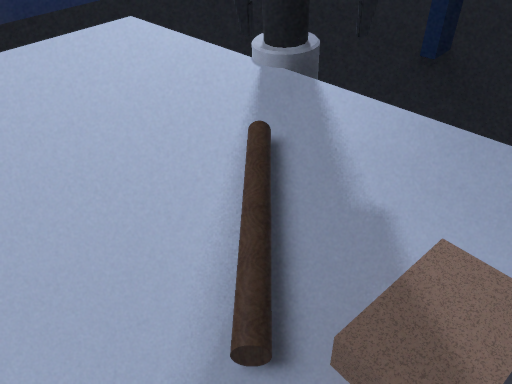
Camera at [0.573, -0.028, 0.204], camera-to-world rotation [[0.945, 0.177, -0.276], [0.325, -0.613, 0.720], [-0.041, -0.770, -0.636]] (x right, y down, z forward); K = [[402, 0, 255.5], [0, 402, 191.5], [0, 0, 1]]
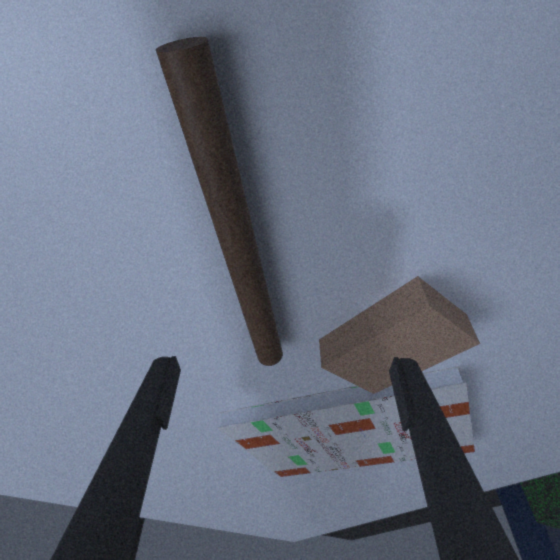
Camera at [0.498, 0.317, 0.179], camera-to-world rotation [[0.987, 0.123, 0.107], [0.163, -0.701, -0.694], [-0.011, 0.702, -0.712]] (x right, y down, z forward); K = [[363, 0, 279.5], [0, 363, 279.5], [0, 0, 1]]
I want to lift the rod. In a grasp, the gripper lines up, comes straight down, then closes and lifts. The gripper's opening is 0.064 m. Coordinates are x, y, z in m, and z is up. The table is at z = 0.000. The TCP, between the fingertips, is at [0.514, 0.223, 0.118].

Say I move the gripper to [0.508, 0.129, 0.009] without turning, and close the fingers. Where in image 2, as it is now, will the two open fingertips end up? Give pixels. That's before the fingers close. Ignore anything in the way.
[206, 299] and [299, 299]

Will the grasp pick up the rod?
Yes.

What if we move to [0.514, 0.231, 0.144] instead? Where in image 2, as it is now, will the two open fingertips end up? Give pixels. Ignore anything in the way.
[155, 439] and [426, 441]

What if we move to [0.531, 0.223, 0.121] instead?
[233, 376] and [447, 378]

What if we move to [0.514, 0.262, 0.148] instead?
[136, 389] and [512, 391]

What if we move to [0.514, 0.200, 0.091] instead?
[194, 335] and [355, 336]
